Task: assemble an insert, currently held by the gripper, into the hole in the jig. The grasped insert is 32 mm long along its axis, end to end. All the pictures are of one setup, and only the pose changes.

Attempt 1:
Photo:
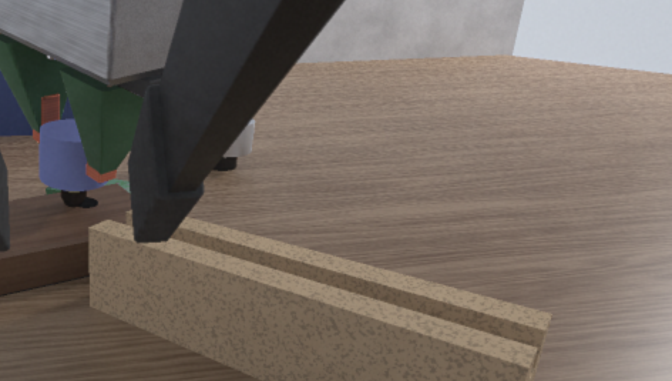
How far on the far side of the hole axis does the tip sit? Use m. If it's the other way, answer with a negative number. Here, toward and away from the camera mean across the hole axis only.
-0.002
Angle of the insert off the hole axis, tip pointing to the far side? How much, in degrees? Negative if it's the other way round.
0
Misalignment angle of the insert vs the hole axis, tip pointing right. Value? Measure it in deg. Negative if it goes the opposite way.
0
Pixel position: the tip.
(73, 203)
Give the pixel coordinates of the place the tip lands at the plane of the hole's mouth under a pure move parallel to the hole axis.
(73, 204)

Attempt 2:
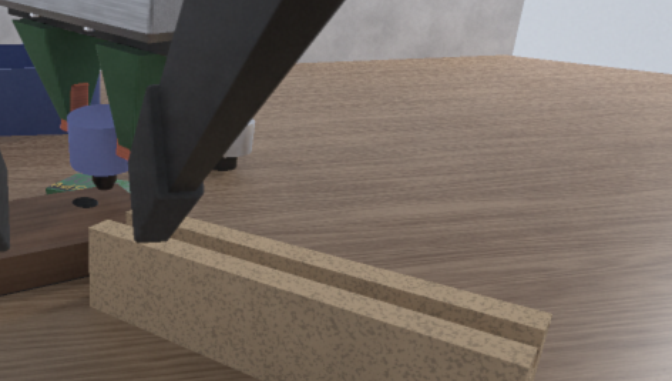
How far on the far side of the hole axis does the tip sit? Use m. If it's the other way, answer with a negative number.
0.008
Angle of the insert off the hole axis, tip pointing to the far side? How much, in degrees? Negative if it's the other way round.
4
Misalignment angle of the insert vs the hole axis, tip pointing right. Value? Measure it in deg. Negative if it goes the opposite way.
5
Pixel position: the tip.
(104, 186)
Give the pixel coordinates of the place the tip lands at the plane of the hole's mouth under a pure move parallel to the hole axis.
(104, 195)

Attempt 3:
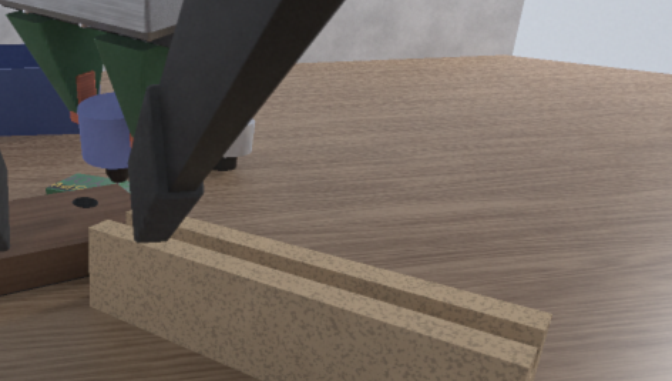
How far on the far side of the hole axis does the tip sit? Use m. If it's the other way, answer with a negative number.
0.000
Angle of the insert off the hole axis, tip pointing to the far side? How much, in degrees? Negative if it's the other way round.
6
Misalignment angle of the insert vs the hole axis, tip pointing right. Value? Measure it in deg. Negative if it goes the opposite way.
7
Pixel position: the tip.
(119, 178)
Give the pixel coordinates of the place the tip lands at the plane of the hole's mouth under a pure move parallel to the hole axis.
(117, 204)

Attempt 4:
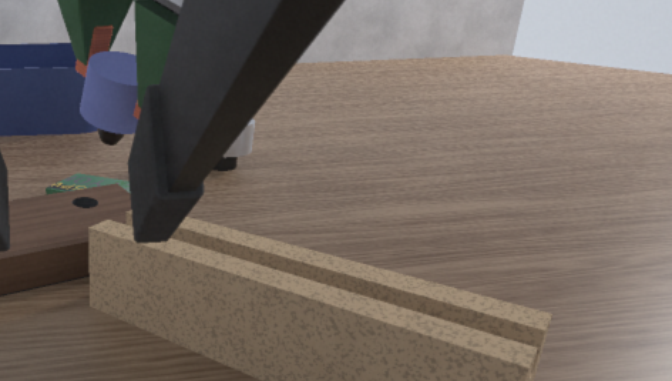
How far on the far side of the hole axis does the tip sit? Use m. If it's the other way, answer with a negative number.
0.004
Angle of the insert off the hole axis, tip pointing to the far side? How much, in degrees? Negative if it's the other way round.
12
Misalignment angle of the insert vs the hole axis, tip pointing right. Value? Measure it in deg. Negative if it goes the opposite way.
-9
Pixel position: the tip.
(109, 140)
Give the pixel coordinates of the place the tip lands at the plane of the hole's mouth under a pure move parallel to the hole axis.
(105, 199)
